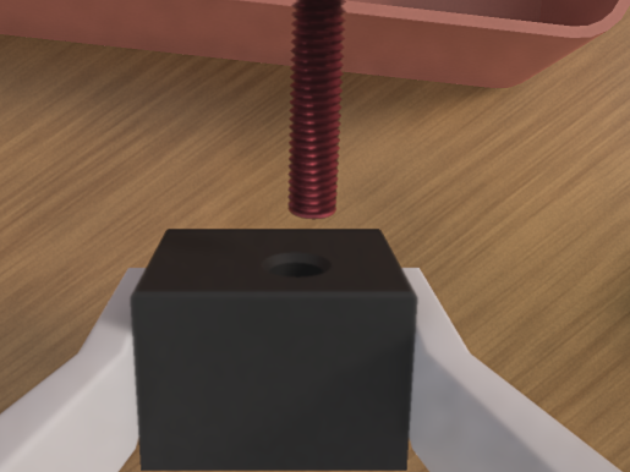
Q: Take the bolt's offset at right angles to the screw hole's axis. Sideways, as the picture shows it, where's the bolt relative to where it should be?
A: Too far right

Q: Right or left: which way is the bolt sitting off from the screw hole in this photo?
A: right

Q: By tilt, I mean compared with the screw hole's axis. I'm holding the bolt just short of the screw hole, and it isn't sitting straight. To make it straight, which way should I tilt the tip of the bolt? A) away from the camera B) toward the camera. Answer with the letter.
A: B

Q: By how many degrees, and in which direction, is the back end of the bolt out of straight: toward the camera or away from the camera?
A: 7°, toward the camera

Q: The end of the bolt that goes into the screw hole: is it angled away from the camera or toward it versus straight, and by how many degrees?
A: Away from the camera, 7°
